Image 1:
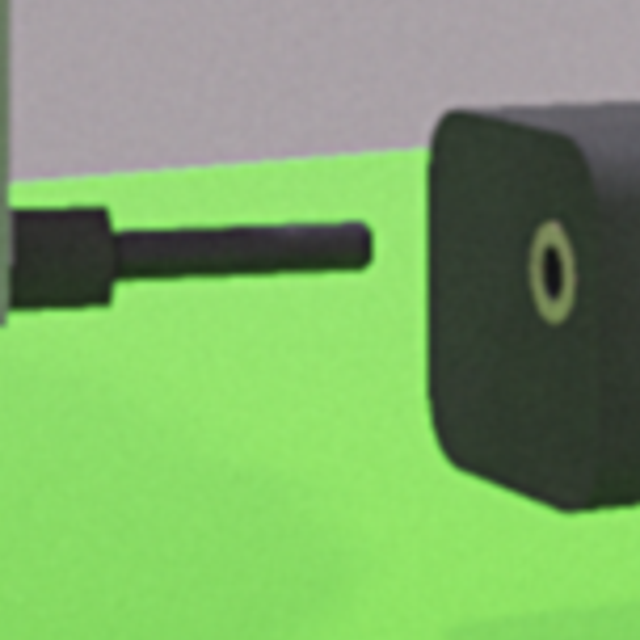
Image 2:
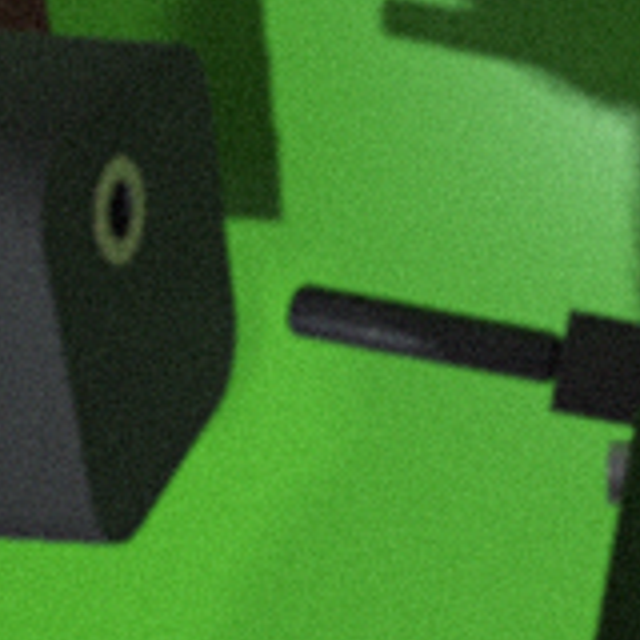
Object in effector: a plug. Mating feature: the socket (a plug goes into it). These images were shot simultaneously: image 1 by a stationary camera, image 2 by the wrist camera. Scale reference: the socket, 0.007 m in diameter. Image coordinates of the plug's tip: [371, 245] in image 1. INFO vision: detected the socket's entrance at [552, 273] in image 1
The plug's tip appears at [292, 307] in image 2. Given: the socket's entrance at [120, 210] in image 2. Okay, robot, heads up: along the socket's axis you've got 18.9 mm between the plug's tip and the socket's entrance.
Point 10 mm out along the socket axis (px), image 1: [473, 278]
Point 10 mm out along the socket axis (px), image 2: [212, 215]
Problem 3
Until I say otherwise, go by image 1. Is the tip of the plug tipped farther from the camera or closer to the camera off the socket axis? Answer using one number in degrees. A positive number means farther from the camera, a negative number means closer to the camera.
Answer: -9.0
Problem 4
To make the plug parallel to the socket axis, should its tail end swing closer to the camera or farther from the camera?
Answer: Closer
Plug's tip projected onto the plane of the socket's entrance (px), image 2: [120, 297]
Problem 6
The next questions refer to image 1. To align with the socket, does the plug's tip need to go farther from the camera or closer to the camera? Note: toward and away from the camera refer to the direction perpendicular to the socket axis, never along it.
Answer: Closer
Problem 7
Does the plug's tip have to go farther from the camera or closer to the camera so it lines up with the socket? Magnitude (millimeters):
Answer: Closer, 8.5 mm
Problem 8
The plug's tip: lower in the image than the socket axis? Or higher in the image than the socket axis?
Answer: Higher
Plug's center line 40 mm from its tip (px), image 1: [16, 260]
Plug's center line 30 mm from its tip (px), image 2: [559, 359]
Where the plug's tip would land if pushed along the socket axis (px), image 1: [520, 236]
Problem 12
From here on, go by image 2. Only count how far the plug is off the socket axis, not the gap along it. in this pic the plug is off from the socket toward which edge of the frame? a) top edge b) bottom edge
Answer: b
